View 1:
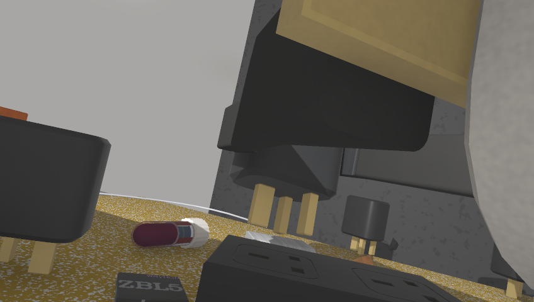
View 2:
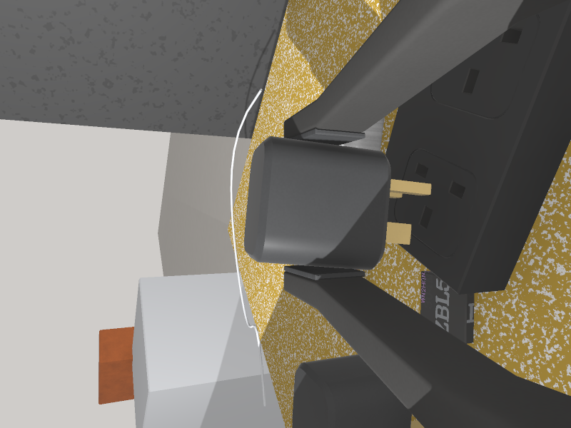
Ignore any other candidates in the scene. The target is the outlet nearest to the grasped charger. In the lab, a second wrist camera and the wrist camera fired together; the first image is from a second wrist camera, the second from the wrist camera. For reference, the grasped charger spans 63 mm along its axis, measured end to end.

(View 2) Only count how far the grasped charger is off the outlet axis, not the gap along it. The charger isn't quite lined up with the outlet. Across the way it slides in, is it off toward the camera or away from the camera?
toward

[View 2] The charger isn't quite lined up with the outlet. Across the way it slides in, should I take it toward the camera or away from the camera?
away

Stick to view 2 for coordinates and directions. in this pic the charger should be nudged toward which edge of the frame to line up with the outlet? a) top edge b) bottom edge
a

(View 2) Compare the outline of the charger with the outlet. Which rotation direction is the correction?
Clockwise

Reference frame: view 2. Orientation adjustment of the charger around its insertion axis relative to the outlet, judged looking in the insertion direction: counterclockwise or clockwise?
clockwise

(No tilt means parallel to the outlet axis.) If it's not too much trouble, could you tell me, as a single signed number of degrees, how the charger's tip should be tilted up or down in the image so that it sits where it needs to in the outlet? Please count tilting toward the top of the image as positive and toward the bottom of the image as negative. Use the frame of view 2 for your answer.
+5°

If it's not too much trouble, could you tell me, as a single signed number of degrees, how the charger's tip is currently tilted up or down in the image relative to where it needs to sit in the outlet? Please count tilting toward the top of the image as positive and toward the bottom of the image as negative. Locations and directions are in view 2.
-5°

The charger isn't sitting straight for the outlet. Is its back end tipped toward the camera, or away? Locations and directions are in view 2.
Away

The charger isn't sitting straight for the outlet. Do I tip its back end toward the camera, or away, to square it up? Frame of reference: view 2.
Toward

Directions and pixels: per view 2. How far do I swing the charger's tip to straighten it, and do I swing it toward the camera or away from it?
11°, away from the camera
